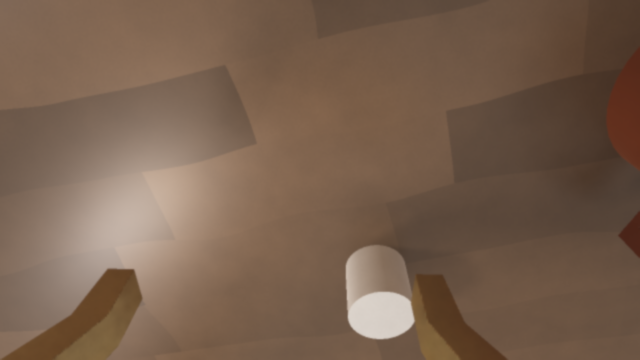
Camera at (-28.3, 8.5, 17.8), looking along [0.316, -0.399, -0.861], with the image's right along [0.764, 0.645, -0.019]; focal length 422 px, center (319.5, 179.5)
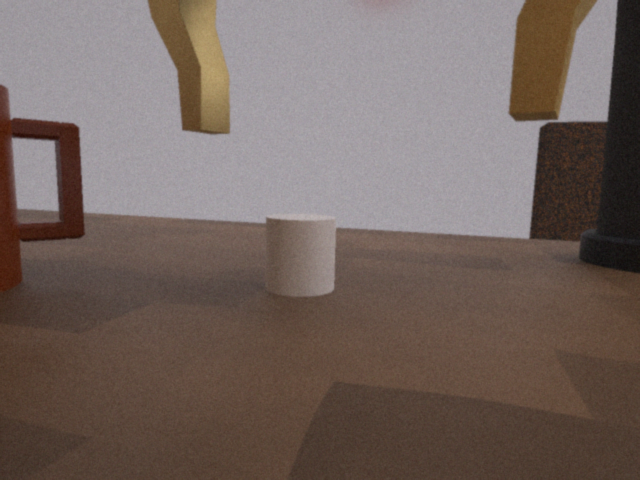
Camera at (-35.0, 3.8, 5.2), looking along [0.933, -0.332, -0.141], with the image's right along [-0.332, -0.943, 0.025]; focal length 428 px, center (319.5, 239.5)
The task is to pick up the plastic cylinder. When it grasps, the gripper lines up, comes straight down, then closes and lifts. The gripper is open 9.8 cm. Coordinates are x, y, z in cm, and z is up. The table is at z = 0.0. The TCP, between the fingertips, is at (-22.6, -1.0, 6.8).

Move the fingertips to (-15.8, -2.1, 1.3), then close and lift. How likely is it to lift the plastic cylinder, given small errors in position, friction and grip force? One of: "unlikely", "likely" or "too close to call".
likely
